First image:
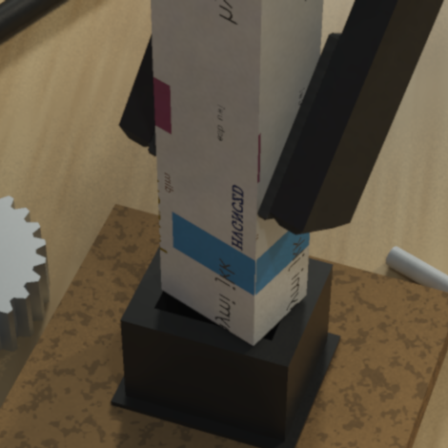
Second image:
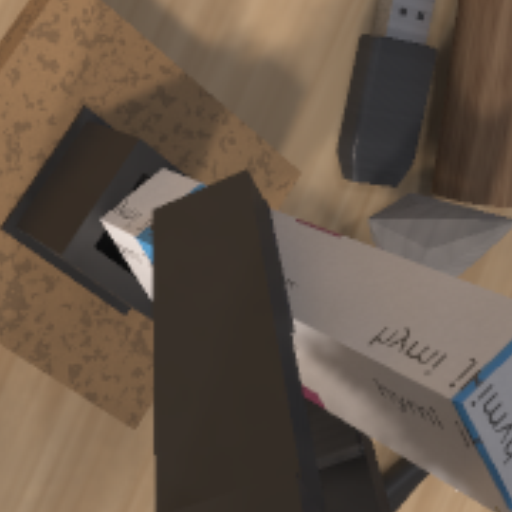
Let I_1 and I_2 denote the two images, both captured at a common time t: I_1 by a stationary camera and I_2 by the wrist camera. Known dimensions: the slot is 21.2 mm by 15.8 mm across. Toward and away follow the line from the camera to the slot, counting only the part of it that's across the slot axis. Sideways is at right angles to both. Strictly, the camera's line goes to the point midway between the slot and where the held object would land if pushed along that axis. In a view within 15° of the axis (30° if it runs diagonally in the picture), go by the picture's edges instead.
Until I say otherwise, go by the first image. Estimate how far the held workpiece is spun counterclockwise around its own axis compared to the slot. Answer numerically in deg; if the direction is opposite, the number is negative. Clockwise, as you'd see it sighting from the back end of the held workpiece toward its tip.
-19

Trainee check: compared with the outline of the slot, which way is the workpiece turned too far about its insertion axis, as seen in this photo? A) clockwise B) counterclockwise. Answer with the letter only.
A

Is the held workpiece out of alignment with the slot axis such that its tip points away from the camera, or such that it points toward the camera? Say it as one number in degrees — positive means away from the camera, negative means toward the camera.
0

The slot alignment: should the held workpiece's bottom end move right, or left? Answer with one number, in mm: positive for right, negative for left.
-1.0

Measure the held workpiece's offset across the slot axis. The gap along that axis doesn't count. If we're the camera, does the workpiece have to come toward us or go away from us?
away from us

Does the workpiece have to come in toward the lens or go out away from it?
out
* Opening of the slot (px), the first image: [228, 291]
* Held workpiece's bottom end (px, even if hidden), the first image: [233, 294]
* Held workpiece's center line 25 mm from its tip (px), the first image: [235, 190]
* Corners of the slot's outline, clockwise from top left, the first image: [186, 244], [301, 275], [271, 340], [153, 308]
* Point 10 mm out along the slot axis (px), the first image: [228, 251]
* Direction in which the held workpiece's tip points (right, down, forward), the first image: [-0.03, 0.63, 0.77]
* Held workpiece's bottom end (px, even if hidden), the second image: [156, 236]
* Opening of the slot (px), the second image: [159, 240]
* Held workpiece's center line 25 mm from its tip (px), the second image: [236, 275]
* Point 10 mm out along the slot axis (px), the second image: [189, 255]
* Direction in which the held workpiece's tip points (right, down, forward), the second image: [-0.39, -0.14, 0.91]
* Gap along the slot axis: 0.1 mm
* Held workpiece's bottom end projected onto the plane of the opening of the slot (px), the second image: [156, 235]
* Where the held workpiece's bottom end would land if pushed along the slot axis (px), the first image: [233, 294]

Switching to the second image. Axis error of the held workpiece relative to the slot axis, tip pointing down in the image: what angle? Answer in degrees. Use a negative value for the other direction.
0
